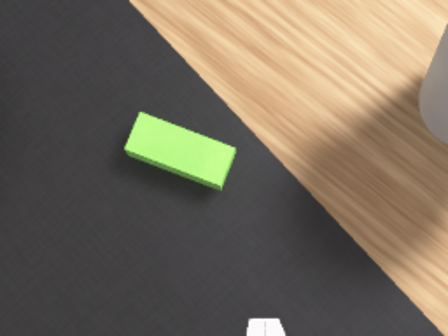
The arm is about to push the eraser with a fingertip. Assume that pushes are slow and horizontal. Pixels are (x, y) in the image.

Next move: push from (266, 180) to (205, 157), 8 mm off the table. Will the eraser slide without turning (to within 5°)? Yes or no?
Yes

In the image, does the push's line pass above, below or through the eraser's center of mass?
Through it

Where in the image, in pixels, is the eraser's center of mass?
(180, 151)

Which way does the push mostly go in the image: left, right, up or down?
left
